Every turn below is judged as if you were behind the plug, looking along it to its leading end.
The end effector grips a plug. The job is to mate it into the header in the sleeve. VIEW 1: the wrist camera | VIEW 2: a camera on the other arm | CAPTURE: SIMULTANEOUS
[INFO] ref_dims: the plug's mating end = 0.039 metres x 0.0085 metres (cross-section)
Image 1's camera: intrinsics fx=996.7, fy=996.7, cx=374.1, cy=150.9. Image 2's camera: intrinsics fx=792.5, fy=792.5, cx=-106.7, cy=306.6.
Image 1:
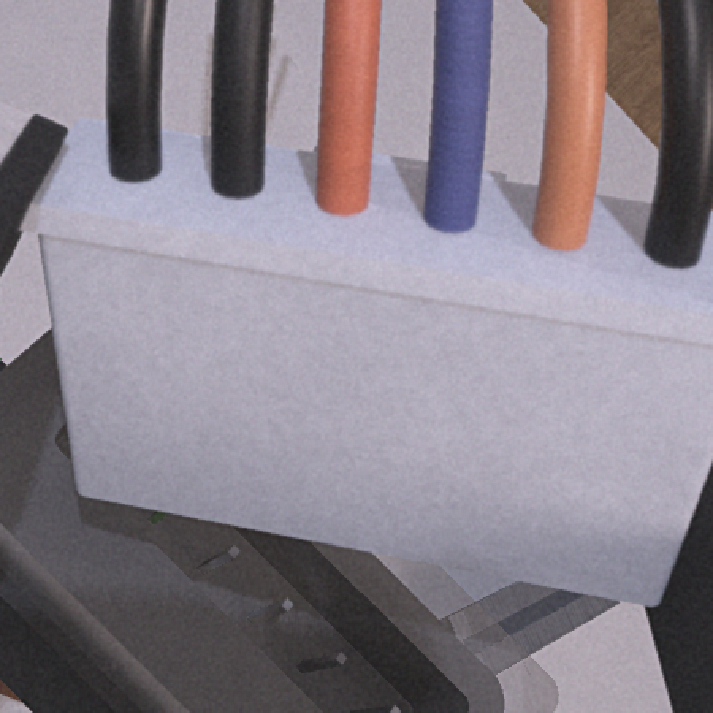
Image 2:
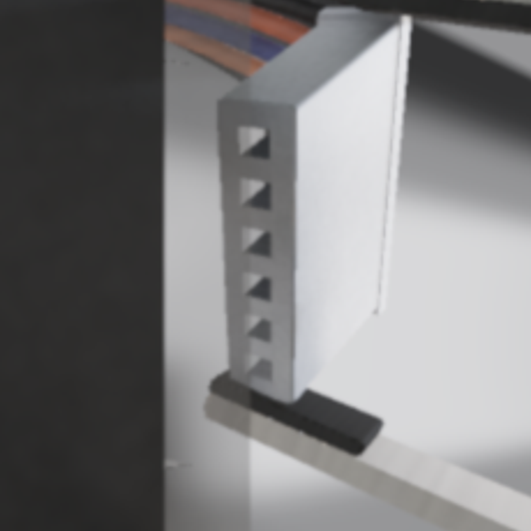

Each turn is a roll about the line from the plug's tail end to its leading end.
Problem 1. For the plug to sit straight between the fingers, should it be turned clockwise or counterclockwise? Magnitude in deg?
8° counterclockwise

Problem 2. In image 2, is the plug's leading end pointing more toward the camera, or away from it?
toward
